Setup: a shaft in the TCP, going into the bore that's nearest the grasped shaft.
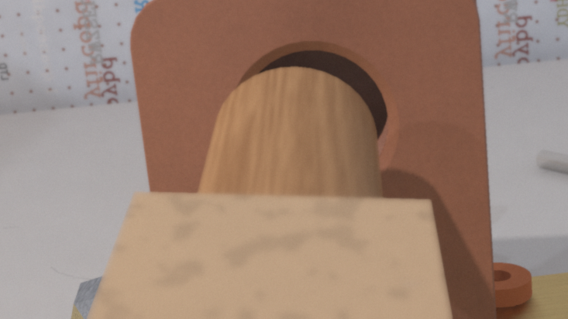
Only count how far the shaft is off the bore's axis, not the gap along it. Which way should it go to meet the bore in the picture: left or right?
Right

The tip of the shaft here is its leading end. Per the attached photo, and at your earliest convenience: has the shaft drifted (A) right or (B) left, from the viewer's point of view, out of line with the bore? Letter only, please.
B

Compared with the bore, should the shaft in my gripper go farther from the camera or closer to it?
It should go farther from the camera.

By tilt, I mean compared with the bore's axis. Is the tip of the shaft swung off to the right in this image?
No.

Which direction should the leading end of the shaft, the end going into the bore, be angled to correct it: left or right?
right

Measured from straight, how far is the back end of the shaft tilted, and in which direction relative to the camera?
11°, away from the camera

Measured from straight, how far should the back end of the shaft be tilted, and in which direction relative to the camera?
11°, toward the camera
